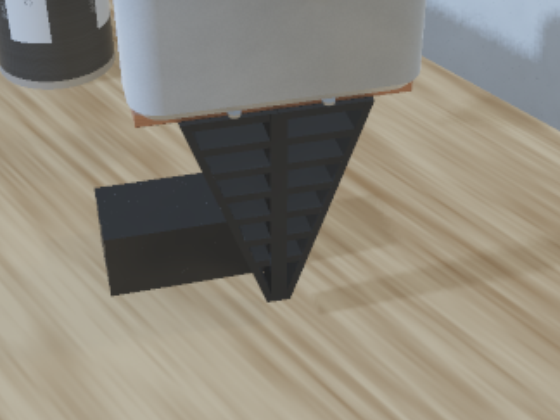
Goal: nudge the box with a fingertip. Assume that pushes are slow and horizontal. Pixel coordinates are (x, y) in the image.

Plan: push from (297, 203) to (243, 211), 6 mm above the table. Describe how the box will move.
It slides, and turns counterclockwise by about 10° (seen from above).
